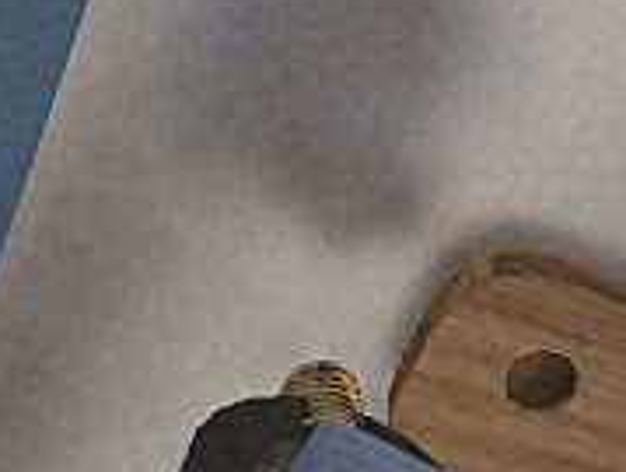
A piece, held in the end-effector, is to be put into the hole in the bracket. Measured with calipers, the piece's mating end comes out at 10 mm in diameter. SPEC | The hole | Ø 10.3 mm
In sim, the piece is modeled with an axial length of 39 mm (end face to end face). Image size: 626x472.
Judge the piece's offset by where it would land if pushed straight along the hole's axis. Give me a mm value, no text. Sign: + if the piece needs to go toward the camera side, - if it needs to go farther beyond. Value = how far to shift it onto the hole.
-10.3
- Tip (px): (320, 390)
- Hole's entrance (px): (541, 384)
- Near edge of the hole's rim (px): (540, 352)
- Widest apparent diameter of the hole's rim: 74 px
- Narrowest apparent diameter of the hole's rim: 62 px
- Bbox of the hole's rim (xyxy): [505, 352, 578, 415]
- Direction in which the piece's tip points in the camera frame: [-0.16, -0.41, 0.90]
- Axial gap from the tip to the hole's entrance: 12.8 mm
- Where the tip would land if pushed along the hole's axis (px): (325, 337)
